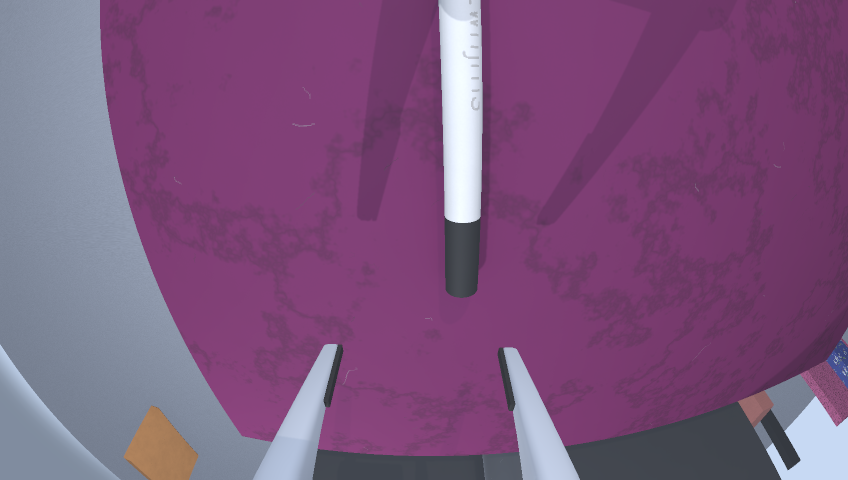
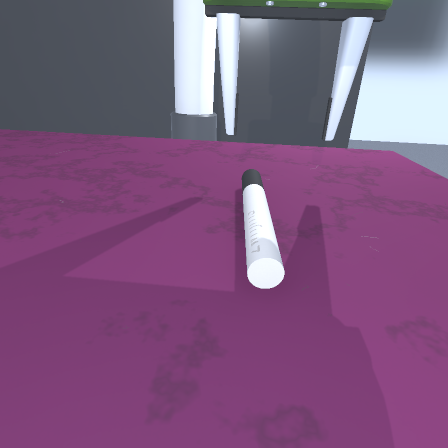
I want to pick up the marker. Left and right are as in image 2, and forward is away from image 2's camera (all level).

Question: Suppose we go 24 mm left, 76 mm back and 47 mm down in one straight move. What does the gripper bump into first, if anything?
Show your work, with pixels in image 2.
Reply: Path of the gripper's tip: (278, 137) to (252, 228)
Height above the table: 41 mm to -6 mm
After 82 mm, a finger hits the table at (204, 210).
Answer: The table
